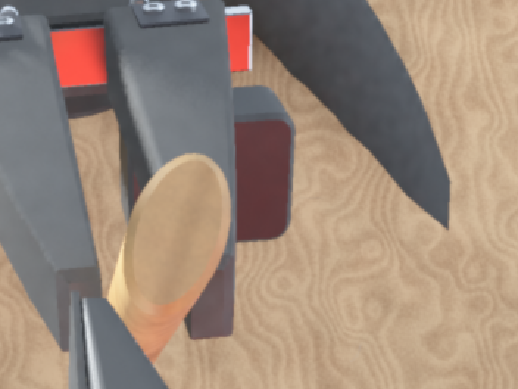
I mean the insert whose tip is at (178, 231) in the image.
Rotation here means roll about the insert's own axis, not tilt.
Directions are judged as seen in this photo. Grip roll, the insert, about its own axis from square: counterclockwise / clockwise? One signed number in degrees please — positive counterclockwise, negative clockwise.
-25
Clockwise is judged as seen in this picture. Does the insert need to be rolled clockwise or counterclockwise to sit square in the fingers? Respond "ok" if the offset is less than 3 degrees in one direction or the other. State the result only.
counterclockwise
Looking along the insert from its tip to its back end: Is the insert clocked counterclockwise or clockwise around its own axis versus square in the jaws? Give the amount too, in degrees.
clockwise, 25 degrees
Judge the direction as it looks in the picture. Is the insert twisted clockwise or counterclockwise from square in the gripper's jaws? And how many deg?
clockwise, 25 degrees
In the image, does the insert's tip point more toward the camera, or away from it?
toward
